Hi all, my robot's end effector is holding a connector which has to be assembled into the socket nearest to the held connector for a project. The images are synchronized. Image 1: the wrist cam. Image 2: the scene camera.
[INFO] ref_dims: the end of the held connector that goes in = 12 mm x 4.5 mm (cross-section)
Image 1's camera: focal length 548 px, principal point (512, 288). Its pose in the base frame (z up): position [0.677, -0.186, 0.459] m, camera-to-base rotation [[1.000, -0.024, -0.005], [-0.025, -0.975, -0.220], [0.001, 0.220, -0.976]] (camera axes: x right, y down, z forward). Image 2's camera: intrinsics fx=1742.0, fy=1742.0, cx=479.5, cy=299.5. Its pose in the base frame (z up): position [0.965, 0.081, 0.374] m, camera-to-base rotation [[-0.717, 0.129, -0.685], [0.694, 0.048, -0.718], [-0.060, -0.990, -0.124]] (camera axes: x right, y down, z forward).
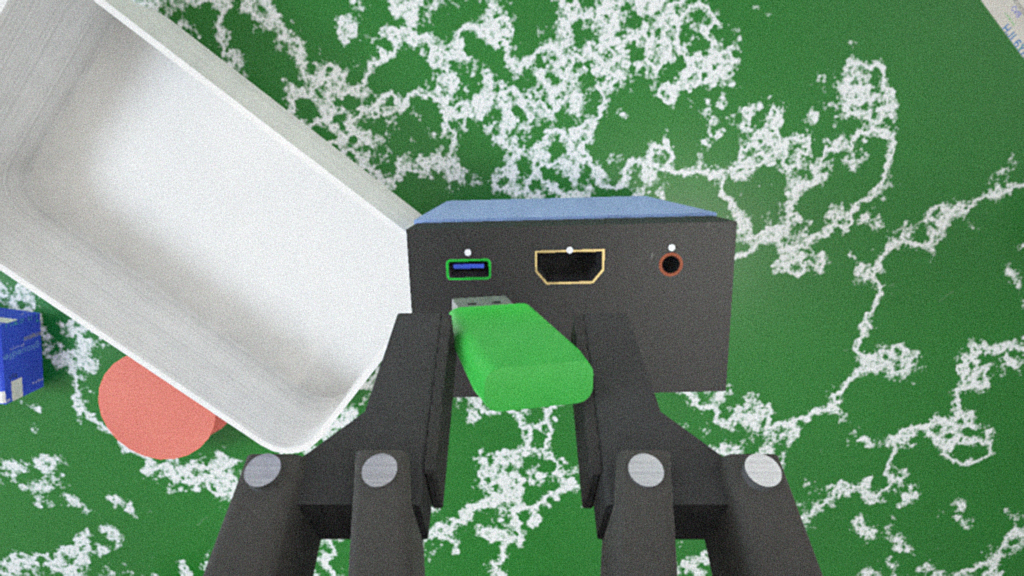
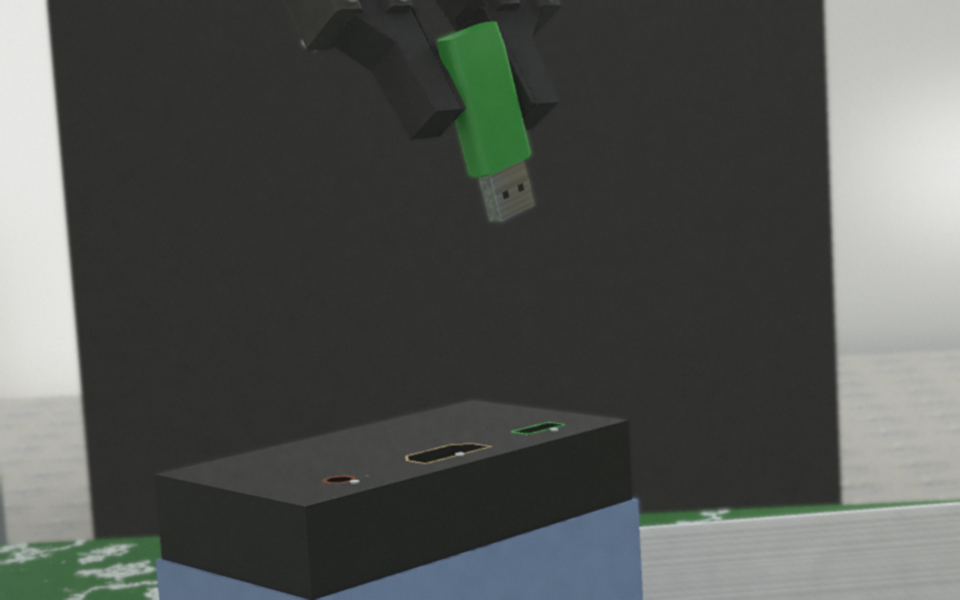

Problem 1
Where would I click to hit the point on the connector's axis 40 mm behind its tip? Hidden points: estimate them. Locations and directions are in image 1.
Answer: (529, 372)
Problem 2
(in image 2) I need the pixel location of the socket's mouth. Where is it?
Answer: (538, 428)
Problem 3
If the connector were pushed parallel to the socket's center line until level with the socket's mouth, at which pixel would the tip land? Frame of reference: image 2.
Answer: (525, 433)
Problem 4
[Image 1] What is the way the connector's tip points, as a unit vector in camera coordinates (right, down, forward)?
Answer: [-0.25, -0.22, 0.94]
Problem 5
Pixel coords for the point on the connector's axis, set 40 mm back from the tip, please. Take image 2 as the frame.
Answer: (472, 53)
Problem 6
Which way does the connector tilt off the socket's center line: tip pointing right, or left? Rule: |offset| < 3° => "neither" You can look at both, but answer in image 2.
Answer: right
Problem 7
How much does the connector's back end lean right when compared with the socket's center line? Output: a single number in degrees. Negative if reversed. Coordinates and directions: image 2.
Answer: -10
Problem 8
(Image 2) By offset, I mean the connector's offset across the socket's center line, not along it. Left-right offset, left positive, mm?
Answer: 3 mm
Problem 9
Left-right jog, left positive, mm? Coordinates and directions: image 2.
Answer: -3 mm
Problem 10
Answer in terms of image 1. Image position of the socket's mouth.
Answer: (468, 269)
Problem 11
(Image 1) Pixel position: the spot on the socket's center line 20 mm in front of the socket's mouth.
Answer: (463, 282)
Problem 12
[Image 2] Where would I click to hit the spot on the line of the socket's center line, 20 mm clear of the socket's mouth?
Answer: (533, 348)
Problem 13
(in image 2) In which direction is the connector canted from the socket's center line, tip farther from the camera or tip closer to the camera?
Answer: farther
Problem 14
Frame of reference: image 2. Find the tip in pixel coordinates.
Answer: (512, 213)
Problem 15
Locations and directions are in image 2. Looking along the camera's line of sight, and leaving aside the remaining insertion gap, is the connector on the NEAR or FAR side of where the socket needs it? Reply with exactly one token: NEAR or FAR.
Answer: NEAR
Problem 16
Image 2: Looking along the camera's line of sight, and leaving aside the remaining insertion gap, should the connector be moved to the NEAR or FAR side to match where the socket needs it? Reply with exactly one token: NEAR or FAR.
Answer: FAR
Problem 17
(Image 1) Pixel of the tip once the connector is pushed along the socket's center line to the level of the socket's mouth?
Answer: (489, 263)
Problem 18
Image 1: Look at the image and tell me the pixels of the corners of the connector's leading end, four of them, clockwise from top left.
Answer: (451, 298), (505, 295), (505, 314), (452, 318)
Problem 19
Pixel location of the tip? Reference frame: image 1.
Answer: (479, 306)
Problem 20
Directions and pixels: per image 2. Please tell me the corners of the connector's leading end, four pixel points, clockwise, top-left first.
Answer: (488, 221), (522, 205), (535, 205), (501, 222)
